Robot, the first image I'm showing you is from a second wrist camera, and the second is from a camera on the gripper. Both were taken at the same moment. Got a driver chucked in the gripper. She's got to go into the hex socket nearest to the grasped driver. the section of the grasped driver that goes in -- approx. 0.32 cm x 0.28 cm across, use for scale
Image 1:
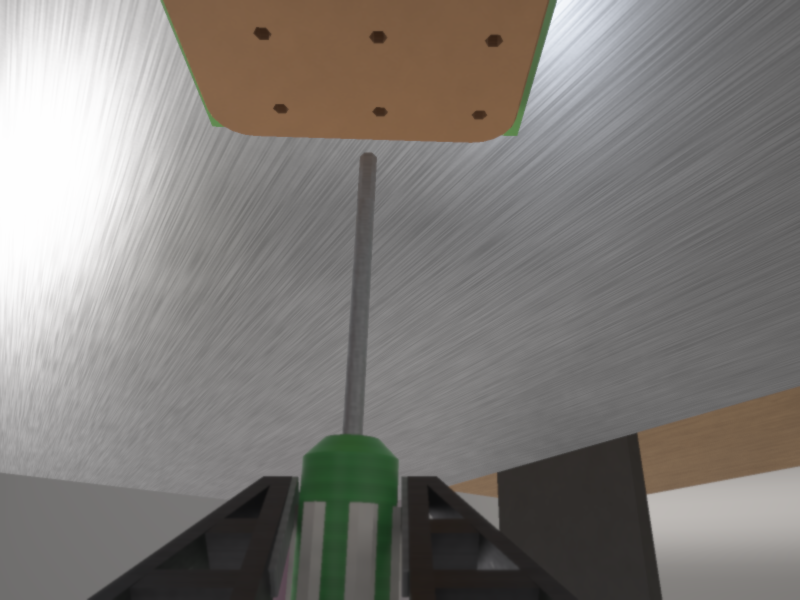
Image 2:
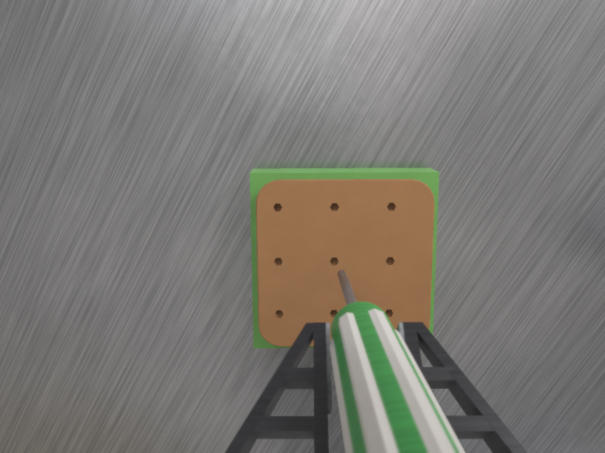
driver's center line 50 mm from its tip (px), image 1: (353, 421)
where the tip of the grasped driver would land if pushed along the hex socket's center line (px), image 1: (374, 44)
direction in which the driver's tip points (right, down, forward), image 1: [0.03, -0.92, 0.38]
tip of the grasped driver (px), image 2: (341, 273)
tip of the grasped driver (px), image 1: (368, 156)
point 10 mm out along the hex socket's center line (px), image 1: (376, 76)
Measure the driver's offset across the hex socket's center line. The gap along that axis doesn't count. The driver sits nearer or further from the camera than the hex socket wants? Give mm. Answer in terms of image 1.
Further, 2 mm.
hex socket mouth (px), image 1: (378, 37)
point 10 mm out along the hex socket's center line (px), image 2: (336, 267)
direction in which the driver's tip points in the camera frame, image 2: [0.00, -0.15, 0.99]
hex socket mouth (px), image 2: (334, 261)
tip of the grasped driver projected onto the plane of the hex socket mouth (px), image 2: (336, 256)
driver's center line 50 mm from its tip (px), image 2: (358, 322)
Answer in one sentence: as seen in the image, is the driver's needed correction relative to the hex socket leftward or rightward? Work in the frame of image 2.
Its needed correction is leftward.
